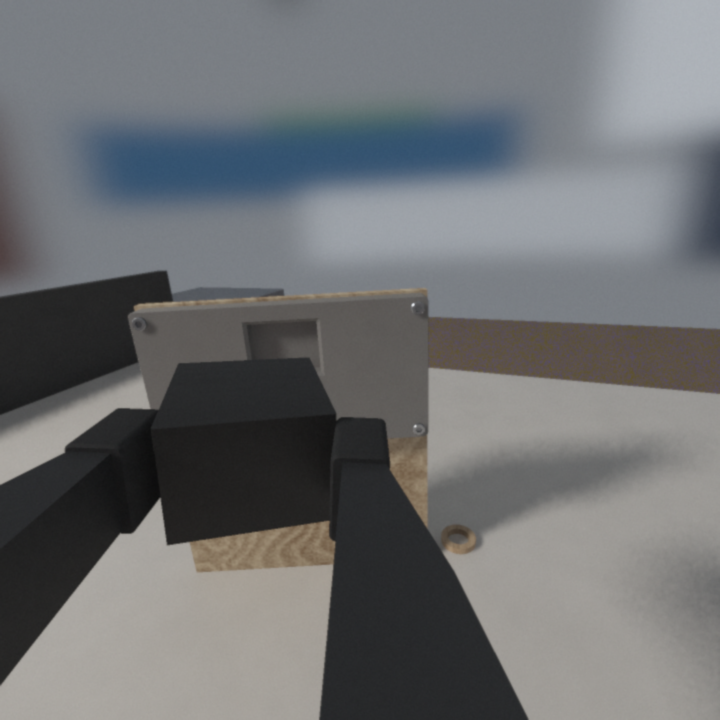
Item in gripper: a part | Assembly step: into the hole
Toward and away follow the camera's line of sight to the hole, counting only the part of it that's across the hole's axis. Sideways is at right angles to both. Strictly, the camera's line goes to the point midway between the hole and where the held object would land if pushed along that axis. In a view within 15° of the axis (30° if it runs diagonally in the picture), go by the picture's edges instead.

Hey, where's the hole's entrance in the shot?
(284, 349)
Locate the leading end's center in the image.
(248, 404)
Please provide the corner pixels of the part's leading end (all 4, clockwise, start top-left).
(178, 363), (309, 357), (309, 439), (187, 451)
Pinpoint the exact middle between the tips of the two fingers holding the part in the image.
(252, 451)
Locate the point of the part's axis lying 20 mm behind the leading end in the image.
(250, 440)
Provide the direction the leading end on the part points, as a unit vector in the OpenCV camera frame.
[-0.26, -0.32, 0.91]
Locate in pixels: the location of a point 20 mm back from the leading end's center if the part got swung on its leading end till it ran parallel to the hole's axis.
(228, 441)
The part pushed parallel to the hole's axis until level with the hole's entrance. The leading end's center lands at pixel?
(293, 323)
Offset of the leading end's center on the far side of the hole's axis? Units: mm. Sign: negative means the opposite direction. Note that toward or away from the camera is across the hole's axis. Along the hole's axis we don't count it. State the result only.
-15
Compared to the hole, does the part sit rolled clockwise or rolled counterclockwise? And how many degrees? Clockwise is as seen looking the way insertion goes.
5° clockwise
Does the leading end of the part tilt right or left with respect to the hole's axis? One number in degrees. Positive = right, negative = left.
-12
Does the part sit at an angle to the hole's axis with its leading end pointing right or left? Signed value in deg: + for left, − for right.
+12
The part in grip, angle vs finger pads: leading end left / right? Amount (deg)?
16° left
